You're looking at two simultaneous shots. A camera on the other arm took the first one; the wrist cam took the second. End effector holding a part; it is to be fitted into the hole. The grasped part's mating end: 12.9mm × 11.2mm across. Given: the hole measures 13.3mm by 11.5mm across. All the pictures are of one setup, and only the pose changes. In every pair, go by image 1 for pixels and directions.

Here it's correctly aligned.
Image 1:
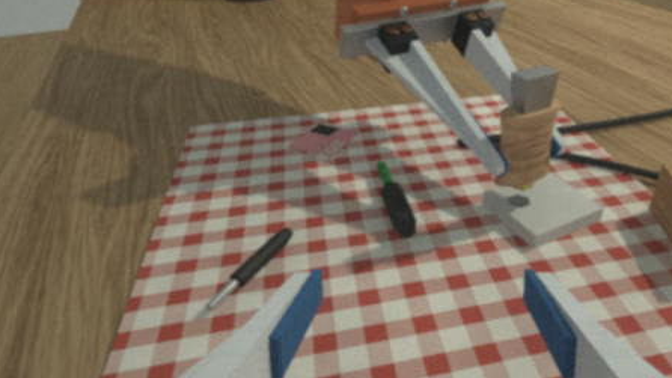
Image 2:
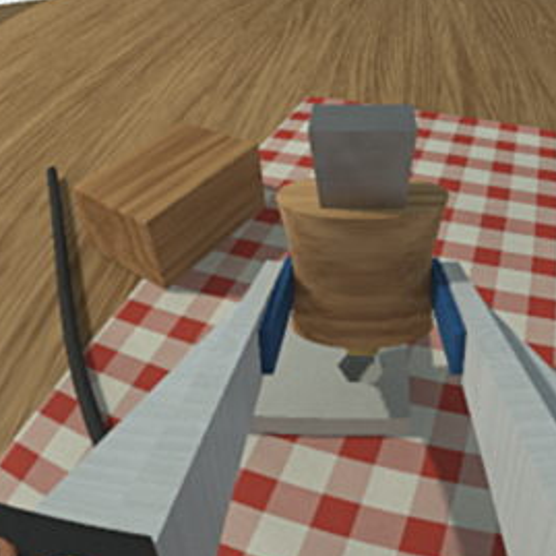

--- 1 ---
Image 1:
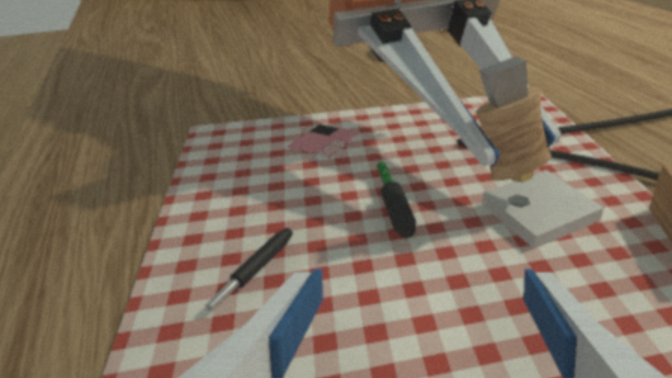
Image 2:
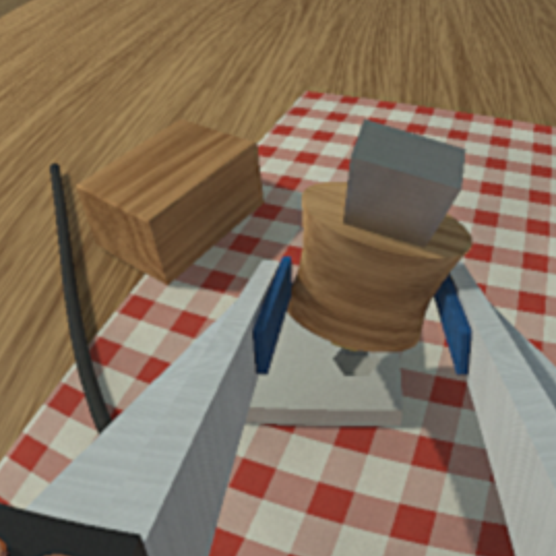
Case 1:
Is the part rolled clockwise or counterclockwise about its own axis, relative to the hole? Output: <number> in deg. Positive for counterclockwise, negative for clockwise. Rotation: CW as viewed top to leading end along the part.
-11

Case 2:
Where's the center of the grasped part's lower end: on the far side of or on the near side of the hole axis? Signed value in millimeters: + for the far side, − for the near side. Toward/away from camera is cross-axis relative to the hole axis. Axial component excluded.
2.6

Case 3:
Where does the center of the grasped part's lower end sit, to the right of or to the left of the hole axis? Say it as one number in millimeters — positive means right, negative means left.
0.3
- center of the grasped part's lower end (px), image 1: (522, 176)

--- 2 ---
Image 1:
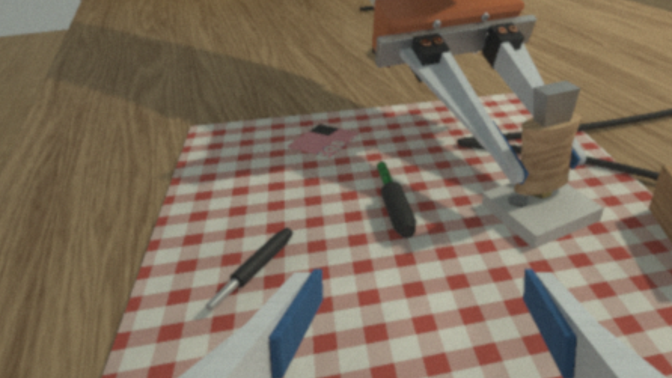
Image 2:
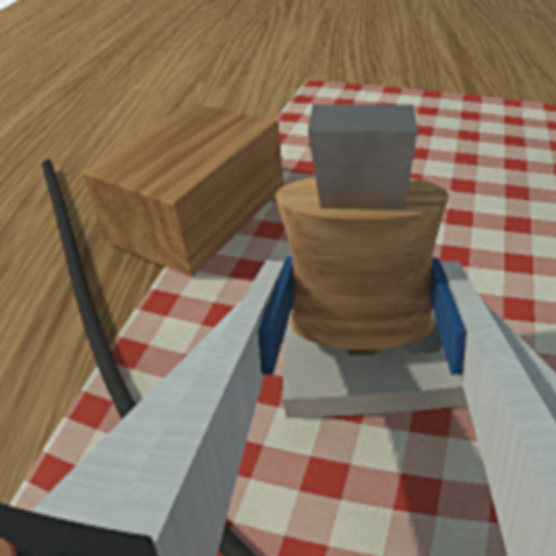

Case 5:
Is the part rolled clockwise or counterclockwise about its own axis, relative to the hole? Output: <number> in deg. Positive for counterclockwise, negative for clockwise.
-5

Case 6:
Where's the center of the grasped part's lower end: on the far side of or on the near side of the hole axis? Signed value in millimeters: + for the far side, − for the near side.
10.5

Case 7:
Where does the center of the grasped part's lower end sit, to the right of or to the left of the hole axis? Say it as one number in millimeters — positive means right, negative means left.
10.9
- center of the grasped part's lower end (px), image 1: (540, 192)

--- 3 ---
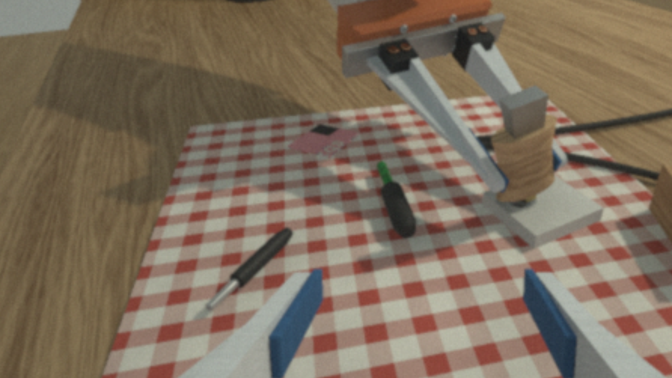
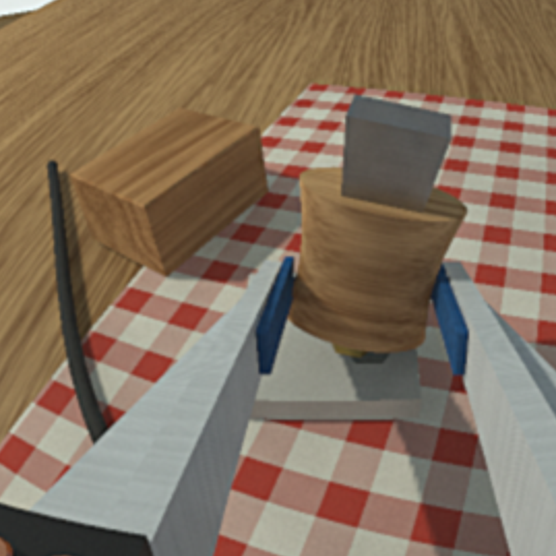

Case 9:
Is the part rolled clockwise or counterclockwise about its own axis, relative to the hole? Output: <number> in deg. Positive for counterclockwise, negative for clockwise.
-8

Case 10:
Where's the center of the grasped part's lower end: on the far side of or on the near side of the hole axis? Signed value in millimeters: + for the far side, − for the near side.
2.9

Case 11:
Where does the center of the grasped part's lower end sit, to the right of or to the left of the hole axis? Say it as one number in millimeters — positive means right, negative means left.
3.3
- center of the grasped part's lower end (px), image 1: (525, 195)

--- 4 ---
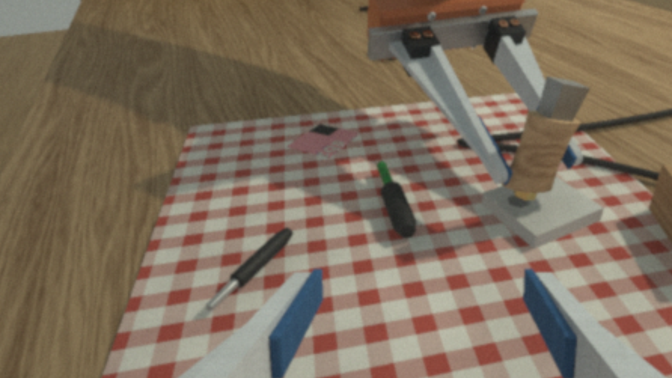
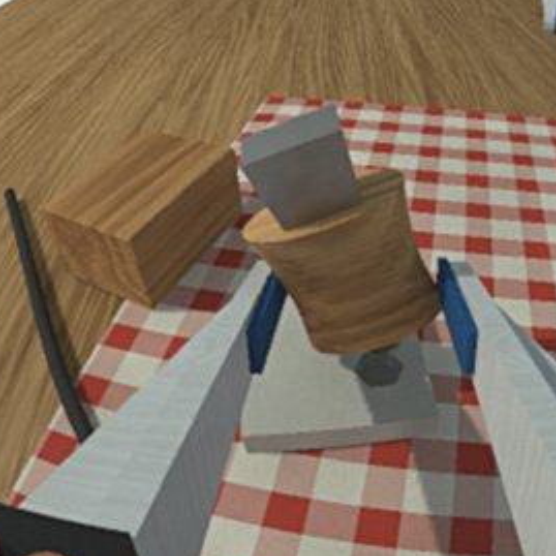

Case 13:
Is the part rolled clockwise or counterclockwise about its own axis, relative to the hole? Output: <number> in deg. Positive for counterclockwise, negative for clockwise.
0

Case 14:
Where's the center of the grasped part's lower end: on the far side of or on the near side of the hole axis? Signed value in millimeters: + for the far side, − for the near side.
-4.7

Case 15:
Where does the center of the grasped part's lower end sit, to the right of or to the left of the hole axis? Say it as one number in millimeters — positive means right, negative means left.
2.0
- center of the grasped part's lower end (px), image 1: (523, 195)
